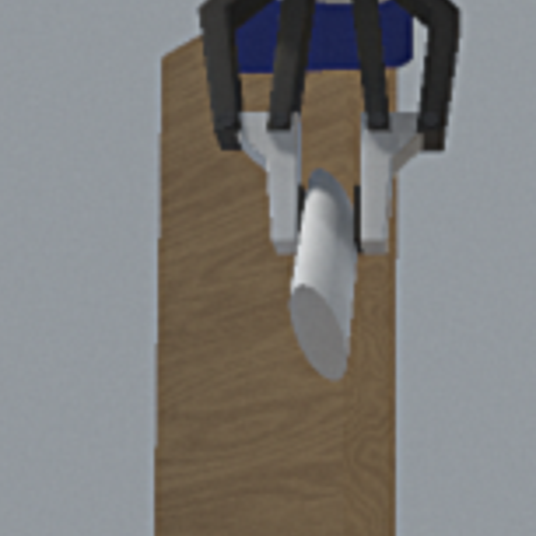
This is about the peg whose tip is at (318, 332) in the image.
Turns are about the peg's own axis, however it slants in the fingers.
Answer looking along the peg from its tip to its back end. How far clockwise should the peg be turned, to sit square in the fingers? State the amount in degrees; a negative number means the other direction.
19.5
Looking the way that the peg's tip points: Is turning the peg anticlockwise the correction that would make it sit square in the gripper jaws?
Yes
